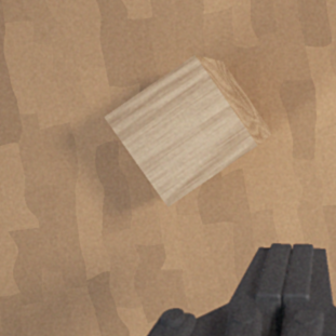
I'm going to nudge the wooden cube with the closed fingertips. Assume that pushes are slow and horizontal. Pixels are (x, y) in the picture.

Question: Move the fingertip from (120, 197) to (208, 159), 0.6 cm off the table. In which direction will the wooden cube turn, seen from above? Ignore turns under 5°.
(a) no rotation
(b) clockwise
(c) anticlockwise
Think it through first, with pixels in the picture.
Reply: In the picture, it goes mostly right.
The center of mass is at (198, 126). Projected to the push's height, it's at (209, 122).
The push's line passes below the center of mass.
Pushing right, below the center of mass, turns it counterclockwise.
Answer: c
